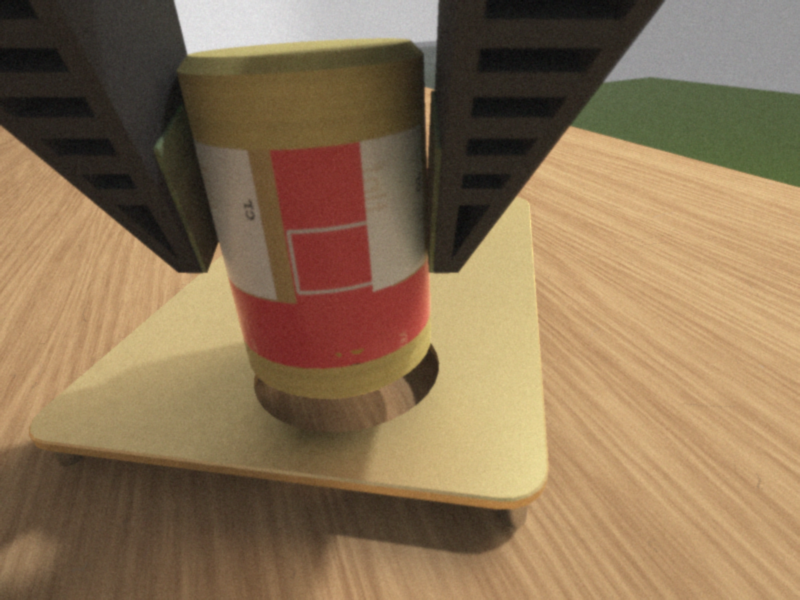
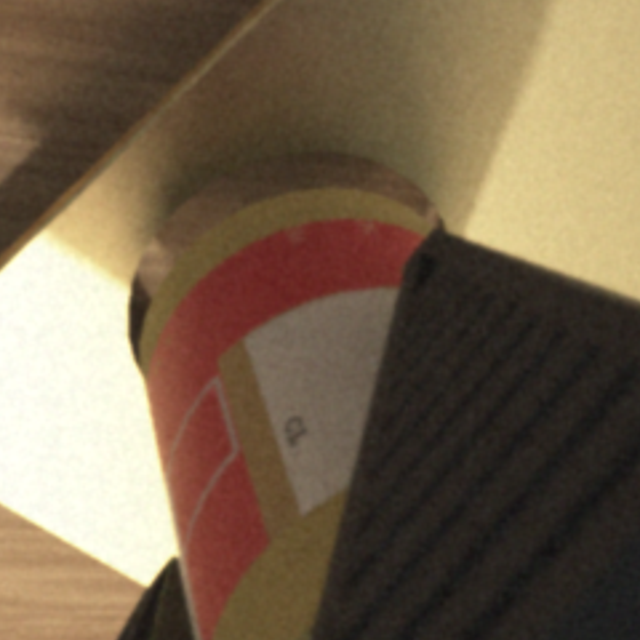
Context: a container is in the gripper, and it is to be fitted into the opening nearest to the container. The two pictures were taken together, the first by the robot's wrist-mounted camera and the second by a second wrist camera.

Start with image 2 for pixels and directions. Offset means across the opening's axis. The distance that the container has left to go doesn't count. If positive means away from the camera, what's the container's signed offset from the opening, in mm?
-1.2 mm
